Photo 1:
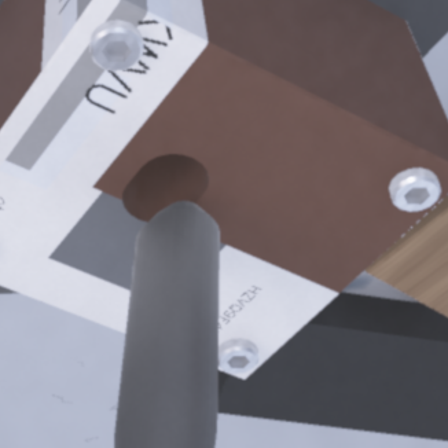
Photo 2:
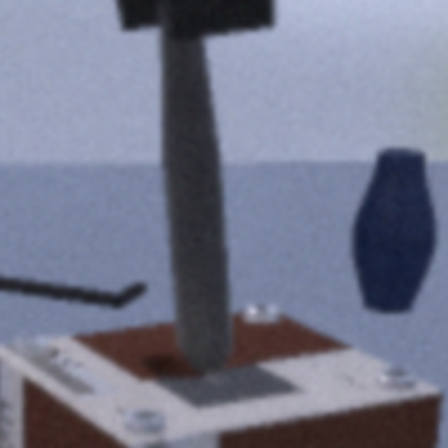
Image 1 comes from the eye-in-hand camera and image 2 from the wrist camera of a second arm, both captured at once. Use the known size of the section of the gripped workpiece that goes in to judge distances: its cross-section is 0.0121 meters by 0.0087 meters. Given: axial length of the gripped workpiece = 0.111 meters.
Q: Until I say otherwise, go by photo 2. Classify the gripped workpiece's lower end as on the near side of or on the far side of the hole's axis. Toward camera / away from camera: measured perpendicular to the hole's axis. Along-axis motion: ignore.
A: Near side
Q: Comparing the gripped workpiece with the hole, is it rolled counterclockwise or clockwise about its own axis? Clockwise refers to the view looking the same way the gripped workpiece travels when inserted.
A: Clockwise
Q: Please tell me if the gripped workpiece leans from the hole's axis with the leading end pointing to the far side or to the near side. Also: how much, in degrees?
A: Far side, 4°
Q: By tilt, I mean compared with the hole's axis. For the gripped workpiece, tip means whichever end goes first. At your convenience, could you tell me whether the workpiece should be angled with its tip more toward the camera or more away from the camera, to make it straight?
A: Toward
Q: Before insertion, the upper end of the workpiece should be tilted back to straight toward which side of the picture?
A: Right
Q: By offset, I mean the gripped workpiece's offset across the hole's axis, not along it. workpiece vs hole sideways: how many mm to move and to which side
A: 5.4 mm, left
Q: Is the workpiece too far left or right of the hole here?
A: right
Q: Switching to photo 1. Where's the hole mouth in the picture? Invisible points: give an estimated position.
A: (165, 189)
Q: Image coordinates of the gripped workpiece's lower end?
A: (178, 218)
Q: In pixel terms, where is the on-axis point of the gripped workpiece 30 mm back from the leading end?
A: (167, 392)
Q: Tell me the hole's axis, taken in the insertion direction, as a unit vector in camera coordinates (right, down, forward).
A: [0.00, -0.61, 0.79]
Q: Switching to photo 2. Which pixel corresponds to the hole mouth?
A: (174, 366)
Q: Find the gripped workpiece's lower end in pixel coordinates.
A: (206, 366)
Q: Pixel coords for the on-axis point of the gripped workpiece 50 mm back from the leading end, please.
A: (183, 63)
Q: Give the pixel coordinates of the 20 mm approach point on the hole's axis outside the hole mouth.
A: (178, 249)
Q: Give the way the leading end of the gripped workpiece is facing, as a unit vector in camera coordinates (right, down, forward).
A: [0.09, 0.88, 0.47]
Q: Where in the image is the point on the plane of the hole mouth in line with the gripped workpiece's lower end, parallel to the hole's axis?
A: (206, 368)
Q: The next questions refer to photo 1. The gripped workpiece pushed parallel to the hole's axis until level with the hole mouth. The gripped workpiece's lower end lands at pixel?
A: (178, 216)
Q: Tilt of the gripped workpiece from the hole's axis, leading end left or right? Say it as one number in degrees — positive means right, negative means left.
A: +6
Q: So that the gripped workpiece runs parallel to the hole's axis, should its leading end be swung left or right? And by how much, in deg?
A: Left, 6°
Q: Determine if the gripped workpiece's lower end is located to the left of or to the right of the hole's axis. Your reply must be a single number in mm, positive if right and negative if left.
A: +1.5
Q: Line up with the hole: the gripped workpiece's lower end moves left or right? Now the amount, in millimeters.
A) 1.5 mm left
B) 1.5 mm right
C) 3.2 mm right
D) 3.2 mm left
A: A
